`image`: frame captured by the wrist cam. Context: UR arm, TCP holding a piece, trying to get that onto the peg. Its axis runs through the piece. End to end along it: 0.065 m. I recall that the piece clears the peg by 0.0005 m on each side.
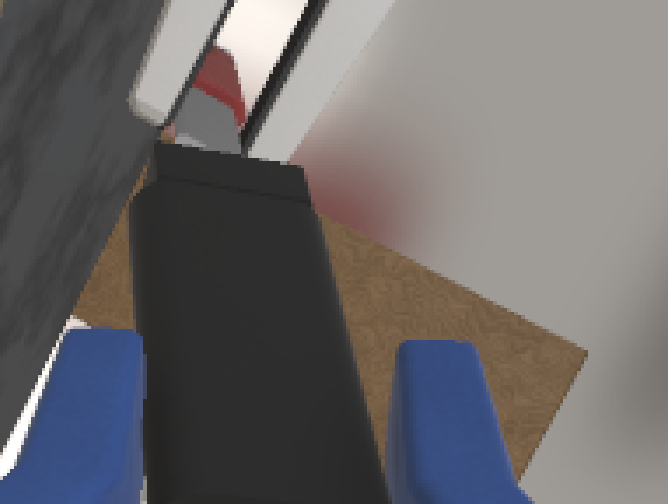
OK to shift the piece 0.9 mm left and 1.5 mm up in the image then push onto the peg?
No. That move goes the wrong way. Tilt the piece's rear end 4° left and 20° up in the image, pivoting on its leading end. Twist it 16° clockwise, as seen from its rear end. Shift the piece 0.9 mm left and 1.5 mm down in the image. Then slide it straight on.

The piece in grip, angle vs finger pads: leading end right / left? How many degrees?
Left, 8°

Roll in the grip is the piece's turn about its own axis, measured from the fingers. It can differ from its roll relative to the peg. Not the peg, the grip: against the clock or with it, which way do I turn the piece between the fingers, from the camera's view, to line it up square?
against

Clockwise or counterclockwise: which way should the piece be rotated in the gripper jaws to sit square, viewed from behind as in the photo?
Counterclockwise

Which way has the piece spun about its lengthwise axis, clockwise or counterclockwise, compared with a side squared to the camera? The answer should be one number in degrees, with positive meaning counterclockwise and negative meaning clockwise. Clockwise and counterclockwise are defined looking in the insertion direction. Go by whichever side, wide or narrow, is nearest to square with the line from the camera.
-22

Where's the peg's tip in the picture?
(210, 157)

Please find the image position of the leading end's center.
(220, 187)

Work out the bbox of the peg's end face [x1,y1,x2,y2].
[172, 131, 248, 183]

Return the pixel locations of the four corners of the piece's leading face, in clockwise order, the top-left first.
(154, 138), (305, 165), (282, 233), (136, 209)

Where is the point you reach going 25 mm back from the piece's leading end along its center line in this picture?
(238, 299)

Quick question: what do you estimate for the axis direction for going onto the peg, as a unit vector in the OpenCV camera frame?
[-0.05, -0.40, 0.92]

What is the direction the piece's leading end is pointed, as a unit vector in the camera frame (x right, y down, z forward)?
[-0.11, -0.68, 0.72]

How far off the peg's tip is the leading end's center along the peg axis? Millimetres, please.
Unclear from nearly end-on: probably 9 to 32 mm. A look from the side would help.

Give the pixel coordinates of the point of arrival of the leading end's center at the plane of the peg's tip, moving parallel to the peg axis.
(216, 148)
